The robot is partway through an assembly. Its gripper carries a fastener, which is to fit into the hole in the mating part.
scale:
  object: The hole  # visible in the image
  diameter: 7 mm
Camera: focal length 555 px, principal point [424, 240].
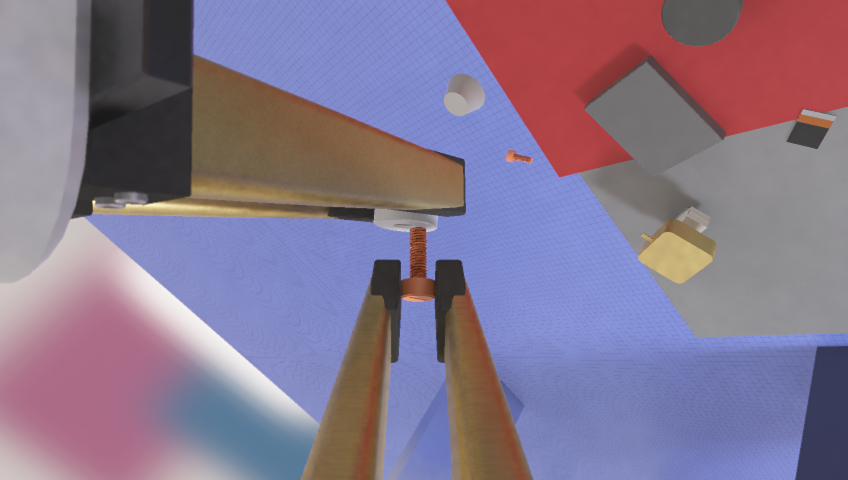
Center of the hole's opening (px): [405, 226]
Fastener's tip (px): [418, 229]
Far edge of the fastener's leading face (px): [418, 231]
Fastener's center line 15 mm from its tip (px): [418, 272]
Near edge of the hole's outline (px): [405, 224]
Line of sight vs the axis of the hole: 80°
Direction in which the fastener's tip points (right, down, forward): [0.00, -0.96, 0.28]
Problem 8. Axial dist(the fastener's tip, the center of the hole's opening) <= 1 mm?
Yes
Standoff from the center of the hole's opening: 0.001 m
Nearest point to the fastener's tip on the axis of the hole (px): [405, 228]
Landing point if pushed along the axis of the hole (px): [418, 227]
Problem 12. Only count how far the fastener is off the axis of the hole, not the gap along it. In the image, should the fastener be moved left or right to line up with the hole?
Left
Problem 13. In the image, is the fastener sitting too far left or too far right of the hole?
Right
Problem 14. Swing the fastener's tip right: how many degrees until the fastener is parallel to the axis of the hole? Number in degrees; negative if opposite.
+4
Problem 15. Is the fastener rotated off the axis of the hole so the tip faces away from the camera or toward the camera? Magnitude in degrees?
8° away
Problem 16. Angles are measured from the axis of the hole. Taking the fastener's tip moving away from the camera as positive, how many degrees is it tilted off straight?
8°
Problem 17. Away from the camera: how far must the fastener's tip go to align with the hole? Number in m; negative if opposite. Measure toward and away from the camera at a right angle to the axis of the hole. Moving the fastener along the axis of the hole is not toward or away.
0.000
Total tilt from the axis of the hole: 9°
